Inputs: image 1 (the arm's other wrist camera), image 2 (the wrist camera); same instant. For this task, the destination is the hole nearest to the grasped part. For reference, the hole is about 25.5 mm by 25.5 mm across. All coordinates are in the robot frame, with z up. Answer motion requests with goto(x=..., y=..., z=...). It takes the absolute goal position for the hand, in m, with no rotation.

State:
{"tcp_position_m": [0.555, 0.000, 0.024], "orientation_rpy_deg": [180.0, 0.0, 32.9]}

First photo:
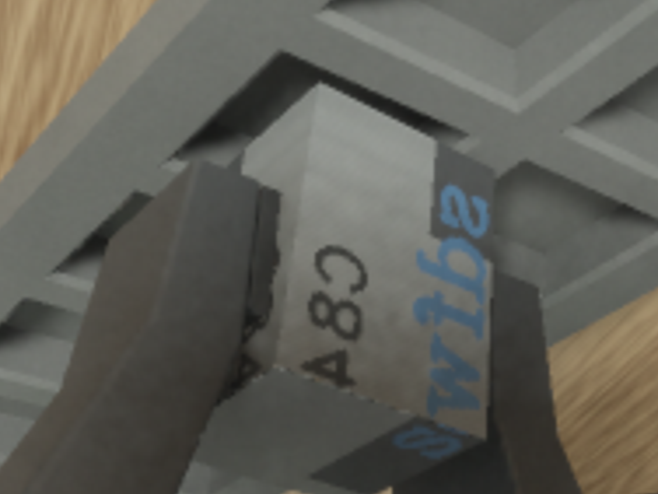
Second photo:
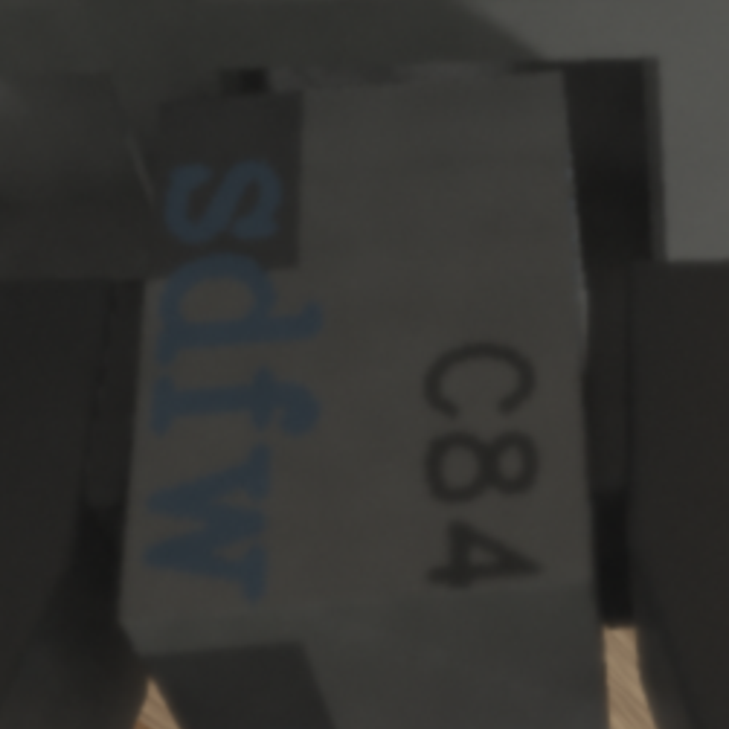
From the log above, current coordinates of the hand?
[0.555, 0.000, 0.024]
